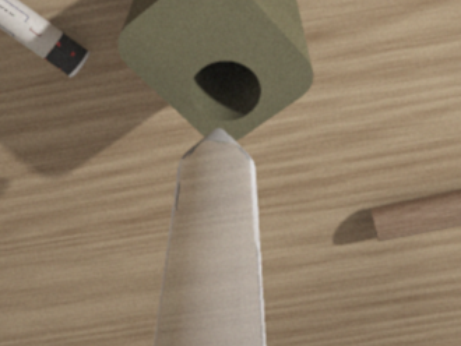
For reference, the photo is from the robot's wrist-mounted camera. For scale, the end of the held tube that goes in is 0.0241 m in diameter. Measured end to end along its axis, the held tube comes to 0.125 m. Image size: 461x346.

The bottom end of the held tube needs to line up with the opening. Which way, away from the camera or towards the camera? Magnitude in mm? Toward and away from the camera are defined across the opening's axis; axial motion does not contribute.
towards, 8.7 mm

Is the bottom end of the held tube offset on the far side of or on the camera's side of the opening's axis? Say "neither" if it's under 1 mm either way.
far side

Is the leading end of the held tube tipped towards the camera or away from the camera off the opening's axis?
away

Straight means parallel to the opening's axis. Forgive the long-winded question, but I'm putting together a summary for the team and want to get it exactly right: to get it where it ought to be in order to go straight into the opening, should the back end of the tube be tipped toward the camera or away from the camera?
Away
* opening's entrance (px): (225, 91)
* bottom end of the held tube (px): (217, 135)
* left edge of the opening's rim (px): (190, 90)
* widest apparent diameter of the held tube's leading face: 18 px
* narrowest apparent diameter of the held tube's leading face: 15 px
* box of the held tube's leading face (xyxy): [209, 128, 226, 143]
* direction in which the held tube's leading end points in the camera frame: [-0.03, -0.41, 0.91]
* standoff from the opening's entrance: 14.8 mm
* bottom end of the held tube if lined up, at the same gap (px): (225, 114)
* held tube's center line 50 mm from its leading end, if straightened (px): (213, 246)
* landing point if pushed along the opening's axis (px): (218, 111)
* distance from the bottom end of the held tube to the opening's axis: 9.0 mm
